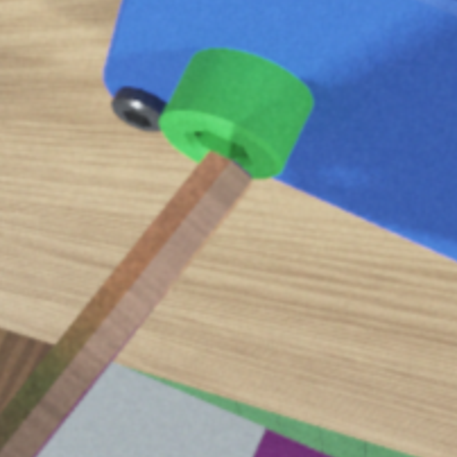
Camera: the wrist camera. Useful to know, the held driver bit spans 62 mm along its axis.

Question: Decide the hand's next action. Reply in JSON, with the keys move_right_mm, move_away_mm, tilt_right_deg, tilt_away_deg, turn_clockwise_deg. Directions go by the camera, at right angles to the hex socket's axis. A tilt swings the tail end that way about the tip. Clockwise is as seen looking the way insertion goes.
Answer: {"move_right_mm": -1.8, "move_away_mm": 5.7, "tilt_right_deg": 12, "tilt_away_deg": -6, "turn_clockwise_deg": -22}

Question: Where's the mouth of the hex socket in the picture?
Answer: (218, 149)

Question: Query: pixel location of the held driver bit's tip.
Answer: (232, 166)

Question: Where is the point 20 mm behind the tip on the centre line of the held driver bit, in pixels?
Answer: (88, 347)

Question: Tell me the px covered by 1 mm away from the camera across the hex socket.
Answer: 4.0

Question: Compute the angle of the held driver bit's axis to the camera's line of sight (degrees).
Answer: 75

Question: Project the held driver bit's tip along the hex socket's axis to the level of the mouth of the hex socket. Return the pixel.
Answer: (247, 135)

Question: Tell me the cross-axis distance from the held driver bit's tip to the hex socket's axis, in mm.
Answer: 6.0
